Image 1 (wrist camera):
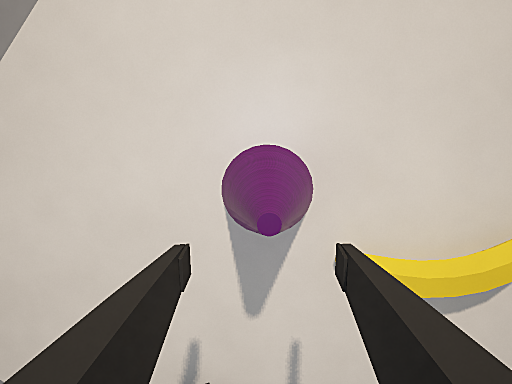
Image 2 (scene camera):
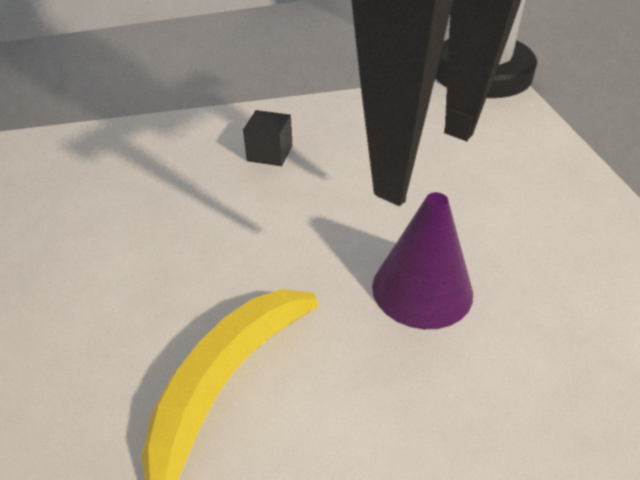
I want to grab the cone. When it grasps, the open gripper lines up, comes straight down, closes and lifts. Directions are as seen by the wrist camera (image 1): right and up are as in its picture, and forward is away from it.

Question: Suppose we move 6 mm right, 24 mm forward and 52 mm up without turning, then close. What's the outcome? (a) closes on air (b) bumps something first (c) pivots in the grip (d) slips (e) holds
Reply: a
